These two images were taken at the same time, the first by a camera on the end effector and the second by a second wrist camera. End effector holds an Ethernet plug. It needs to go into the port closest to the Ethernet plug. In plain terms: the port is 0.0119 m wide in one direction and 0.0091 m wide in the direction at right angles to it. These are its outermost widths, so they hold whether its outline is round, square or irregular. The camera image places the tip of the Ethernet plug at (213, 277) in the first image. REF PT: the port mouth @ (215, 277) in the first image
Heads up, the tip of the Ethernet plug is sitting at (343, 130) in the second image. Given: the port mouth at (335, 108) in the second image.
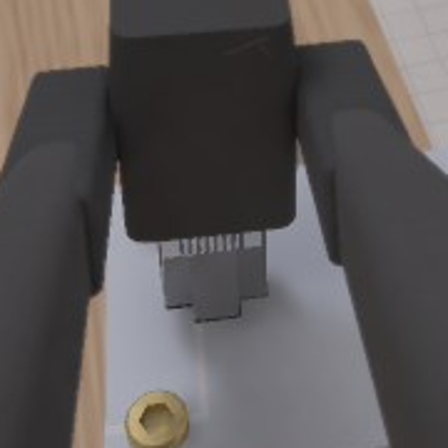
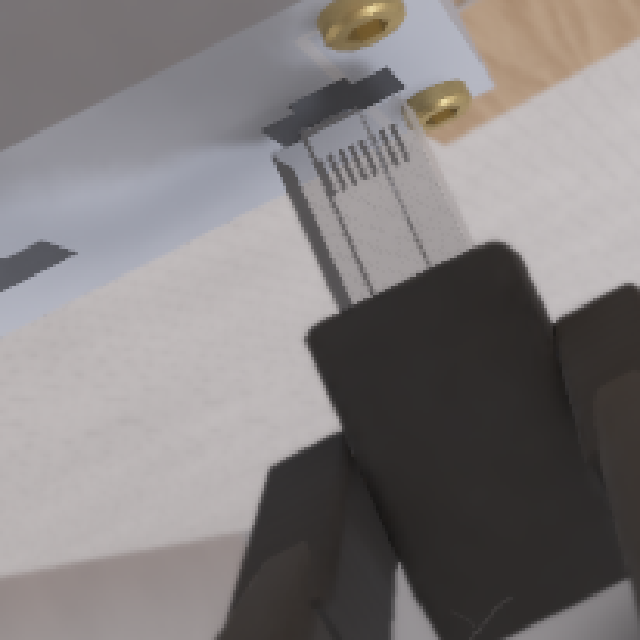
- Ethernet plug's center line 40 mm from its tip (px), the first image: (200, 13)
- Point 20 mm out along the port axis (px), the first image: (205, 168)
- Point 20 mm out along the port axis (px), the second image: (430, 313)
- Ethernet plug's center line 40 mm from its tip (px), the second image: (539, 570)
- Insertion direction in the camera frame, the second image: [-0.45, -0.86, 0.23]
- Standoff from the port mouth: 0.28 cm
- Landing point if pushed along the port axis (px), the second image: (330, 102)
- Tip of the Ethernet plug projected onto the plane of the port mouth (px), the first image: (215, 291)

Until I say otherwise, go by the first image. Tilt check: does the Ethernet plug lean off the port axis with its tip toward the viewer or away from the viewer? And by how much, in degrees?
Toward, 3°

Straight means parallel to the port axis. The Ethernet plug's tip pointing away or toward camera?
toward

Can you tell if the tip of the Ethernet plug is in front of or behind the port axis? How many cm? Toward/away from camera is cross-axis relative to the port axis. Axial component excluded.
In front, 0.19 cm

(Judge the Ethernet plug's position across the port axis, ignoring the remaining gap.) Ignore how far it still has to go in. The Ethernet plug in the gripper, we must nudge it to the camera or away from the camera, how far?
Away from the camera, 1.9 mm.

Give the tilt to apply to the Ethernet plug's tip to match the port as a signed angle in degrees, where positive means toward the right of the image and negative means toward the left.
+2°

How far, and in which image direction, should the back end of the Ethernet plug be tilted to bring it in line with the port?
2° to the left
